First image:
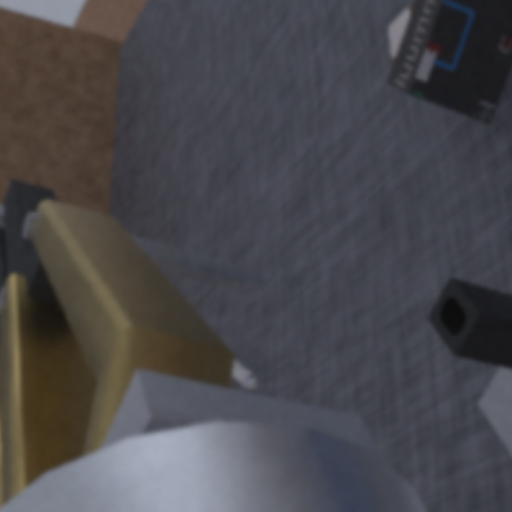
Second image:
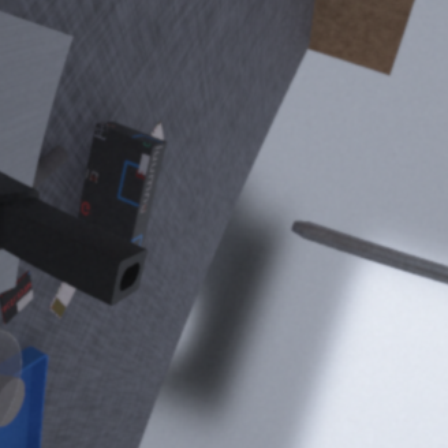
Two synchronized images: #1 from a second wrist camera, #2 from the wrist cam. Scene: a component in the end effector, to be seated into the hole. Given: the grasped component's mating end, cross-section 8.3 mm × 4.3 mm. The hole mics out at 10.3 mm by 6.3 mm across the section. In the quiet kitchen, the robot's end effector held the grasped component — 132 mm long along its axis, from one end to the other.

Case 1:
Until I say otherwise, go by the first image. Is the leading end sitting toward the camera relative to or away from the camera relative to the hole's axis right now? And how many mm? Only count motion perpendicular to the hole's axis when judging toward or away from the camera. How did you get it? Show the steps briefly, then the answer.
The first image: leading end at (260, 282), hole at (452, 316)
The second image: leading end at (293, 225), hole at (130, 276)
Let g be the gap along the axis, d the offset away from the first image's camera, and s the offset downward in the first image
s ≈ 3.4 mm
In the first image it looks 46.0 mm out along the axis: 0.8 g + 0.6 d - 0.01 s = 46.0
In the second image it looks -30.0 mm across the axis (down is positive): -0.75 d - 0.66 s = -30.0
Solving: g = 29.8 mm, d = 37.0 mm
Final answer: away, 37.0 mm
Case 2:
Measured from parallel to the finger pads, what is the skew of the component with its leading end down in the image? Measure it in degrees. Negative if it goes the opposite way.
0
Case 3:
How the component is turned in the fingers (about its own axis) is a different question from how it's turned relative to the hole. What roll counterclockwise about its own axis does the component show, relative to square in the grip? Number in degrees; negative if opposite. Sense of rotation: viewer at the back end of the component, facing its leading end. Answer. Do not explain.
0
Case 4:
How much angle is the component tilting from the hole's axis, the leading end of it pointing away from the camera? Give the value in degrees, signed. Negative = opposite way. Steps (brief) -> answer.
Leading end at (260, 282)
20 mm back along its center line: (183, 263)
If it were straight, that would be at (183, 263)
The difference has a component of 0.0 px toward the camera
At about 1.51 px/mm, that's 0.0 / 1.51 = 0.0 mm
Its back end leans asin(0.0 / 20) = 0° that way
Final answer: 0
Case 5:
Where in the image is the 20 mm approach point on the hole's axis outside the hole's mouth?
(378, 296)
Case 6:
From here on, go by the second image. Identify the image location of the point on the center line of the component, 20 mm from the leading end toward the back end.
(362, 248)
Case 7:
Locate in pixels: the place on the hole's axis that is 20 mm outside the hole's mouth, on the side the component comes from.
(207, 309)
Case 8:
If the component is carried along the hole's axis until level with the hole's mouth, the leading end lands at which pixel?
(194, 189)
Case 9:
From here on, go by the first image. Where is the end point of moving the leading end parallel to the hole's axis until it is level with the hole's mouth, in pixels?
(364, 308)
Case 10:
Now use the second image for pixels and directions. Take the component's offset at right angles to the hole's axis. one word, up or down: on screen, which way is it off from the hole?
up
